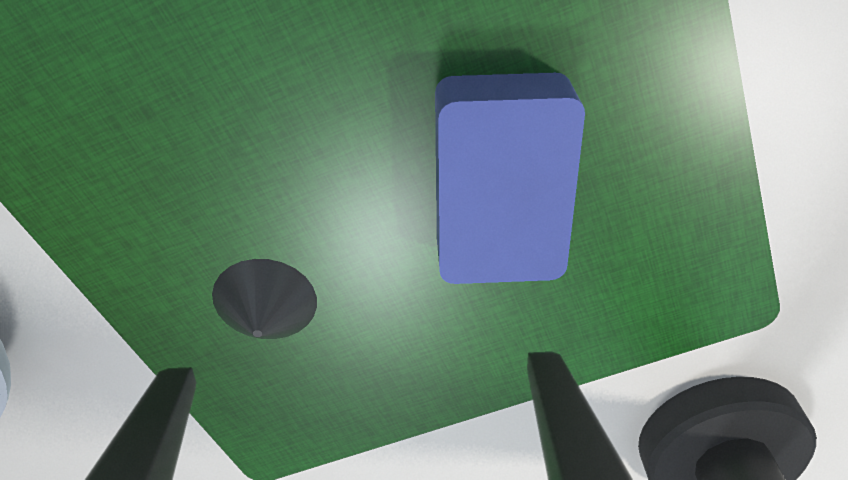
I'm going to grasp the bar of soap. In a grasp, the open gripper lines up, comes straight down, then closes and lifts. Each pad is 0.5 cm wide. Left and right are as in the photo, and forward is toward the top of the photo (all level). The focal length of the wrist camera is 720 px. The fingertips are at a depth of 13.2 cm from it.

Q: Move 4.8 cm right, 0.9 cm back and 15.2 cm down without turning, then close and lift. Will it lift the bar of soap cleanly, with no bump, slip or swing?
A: No

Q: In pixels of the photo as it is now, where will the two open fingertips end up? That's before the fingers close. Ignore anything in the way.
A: (424, 89) and (589, 83)

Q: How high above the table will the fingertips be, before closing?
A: 1.6 cm
